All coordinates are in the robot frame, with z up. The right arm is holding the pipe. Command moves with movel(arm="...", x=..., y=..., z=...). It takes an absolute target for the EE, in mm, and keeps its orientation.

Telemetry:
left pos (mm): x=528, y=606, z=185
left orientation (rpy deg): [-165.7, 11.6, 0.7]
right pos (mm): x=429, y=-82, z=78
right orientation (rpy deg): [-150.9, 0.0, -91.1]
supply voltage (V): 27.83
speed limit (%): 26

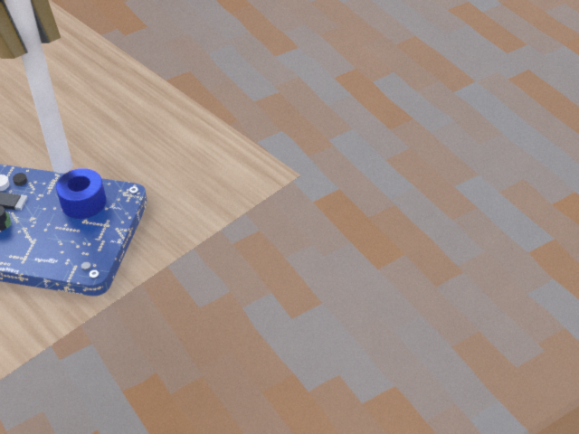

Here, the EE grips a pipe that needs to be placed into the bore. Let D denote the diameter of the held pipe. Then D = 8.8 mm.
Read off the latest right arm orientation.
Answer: [-150.9, 0.0, -91.1]

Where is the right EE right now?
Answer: x=429, y=-82, z=78

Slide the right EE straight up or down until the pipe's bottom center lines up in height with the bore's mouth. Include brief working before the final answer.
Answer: Now at x=429, y=-82, z=78
Move by x=0, y=0, z=-4
x: 429 + 0 = 429
y: -82 + 0 = -82
z: 78 - 4 = 74
So: movel(arm="right", x=429, y=-82, z=74)
